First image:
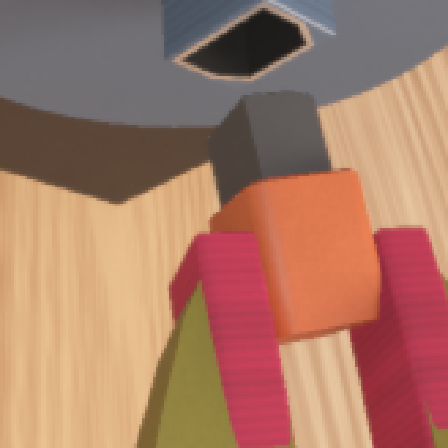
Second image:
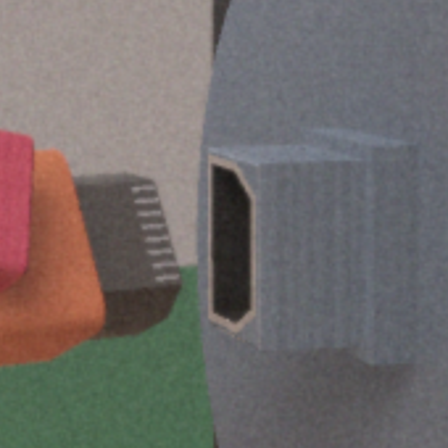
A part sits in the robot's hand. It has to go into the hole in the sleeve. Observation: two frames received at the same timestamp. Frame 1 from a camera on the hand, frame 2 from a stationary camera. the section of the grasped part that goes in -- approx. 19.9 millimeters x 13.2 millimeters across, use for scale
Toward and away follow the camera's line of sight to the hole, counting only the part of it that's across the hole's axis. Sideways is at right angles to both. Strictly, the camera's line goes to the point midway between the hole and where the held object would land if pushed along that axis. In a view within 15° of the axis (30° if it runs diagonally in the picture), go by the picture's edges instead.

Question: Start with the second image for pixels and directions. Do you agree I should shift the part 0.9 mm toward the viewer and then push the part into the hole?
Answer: Not yet. That move goes the wrong way. Tilt the part's back end 3 degrees toward the top of the picture and 13 degrees away from the viewer, pivoting on its leading end. Roll it 27 degrees clockwise, as seen from its back end. Shift the part 0.9 mm away from the viewer. Then slide it straight in.
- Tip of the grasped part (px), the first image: (260, 114)
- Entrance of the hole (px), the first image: (249, 48)
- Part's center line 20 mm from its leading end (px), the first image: (288, 234)
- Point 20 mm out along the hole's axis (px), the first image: (258, 157)
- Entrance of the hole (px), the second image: (231, 245)
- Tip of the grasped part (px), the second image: (144, 247)
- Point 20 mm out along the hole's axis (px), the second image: (85, 251)
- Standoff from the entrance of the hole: 12.3 mm
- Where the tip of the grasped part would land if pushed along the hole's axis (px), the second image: (234, 244)
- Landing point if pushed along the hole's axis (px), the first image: (255, 49)

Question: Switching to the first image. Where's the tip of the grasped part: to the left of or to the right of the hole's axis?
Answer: Right

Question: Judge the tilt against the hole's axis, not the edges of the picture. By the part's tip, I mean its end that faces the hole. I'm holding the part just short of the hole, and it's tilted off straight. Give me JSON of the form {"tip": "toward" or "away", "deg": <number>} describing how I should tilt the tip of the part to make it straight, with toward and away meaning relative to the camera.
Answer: {"tip": "away", "deg": 10}
